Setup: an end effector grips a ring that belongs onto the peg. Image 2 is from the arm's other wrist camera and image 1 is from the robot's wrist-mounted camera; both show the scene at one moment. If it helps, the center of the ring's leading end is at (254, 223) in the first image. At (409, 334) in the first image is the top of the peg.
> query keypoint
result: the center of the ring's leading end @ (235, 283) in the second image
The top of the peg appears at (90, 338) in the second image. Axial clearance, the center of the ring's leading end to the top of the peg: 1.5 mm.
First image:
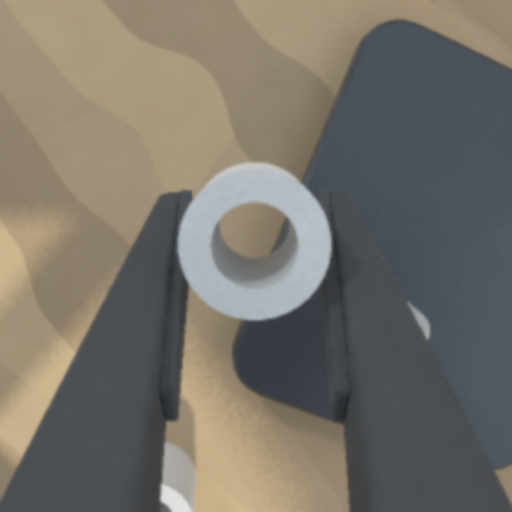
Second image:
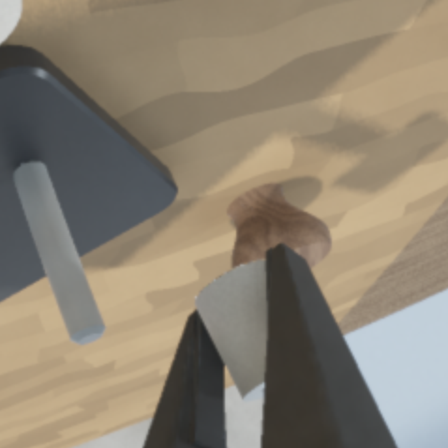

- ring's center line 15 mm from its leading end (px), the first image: (254, 237)
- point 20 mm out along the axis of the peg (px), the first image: (447, 375)
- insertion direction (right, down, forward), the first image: [-0.03, -0.04, 1.00]
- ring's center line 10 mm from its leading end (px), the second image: (258, 327)
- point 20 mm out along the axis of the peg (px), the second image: (128, 432)
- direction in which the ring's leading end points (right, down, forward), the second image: [-0.44, -0.81, 0.39]
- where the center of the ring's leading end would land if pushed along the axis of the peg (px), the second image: (232, 276)
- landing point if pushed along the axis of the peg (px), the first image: (254, 221)
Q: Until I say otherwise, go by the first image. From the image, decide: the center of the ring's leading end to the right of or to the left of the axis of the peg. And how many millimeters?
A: 24.6 mm left
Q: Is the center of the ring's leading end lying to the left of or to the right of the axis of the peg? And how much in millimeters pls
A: 24.6 mm left
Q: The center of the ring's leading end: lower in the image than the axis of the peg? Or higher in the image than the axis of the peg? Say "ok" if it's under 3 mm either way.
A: higher
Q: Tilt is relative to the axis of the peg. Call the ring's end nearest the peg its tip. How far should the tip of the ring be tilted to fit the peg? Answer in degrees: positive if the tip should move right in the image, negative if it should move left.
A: -3°
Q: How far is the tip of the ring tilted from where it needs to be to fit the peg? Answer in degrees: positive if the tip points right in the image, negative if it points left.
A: +3°
